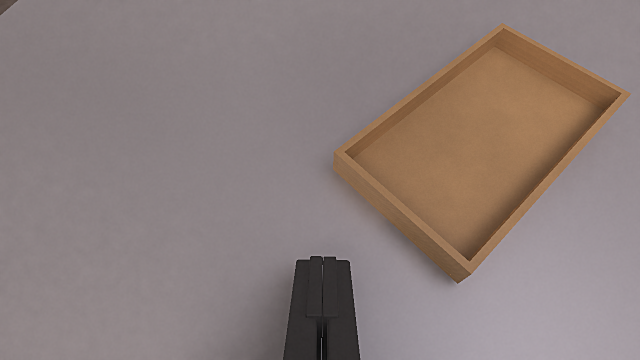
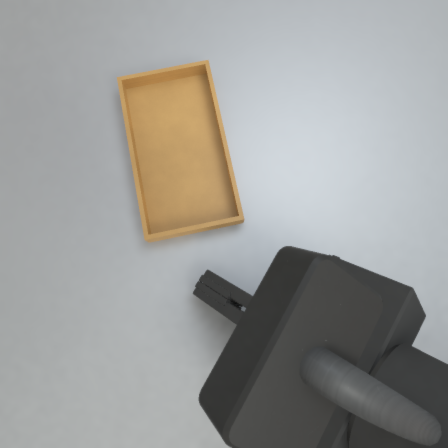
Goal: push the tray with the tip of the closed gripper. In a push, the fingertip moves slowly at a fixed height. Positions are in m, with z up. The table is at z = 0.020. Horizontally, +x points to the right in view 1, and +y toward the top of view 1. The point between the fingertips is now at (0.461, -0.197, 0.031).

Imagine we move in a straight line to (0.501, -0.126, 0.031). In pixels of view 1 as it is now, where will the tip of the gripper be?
(392, 152)

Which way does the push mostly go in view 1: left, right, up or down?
up

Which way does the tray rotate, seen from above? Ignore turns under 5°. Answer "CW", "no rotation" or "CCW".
CW

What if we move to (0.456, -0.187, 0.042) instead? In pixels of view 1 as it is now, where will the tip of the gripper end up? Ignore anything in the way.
(312, 249)

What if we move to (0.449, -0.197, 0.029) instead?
(297, 277)
